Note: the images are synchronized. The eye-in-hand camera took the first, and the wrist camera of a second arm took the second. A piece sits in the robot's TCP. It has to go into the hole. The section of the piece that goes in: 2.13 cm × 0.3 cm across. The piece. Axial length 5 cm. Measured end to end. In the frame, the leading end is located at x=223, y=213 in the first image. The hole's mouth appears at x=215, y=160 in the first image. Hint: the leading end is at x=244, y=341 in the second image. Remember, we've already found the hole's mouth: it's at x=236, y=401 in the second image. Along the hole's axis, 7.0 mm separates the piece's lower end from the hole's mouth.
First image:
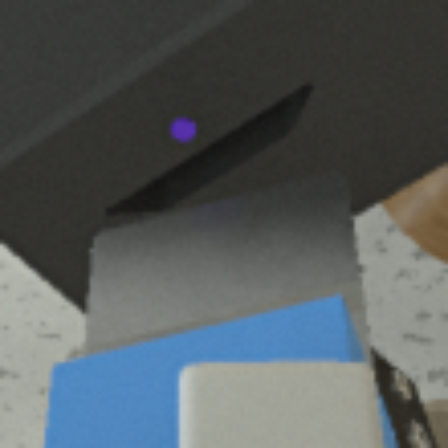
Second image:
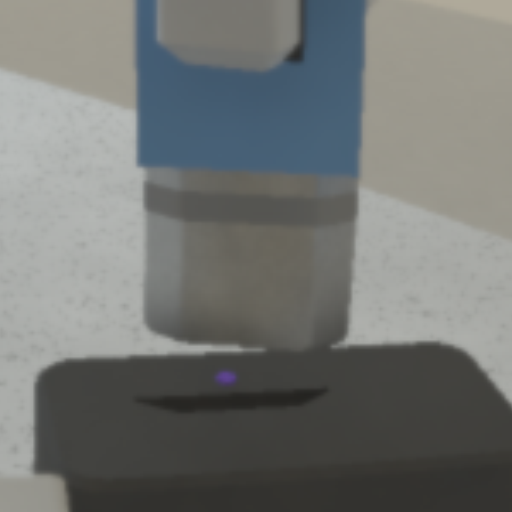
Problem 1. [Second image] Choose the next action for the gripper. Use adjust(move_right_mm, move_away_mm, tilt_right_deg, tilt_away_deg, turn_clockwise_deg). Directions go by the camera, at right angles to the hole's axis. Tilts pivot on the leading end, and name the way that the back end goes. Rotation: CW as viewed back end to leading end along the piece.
adjust(-0.2, -0.1, 3, -2, -19)
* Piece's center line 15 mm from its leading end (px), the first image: x=226, y=346
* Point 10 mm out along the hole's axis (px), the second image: x=245, y=315
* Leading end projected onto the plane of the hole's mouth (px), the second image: x=238, y=401
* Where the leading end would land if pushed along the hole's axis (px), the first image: x=217, y=159
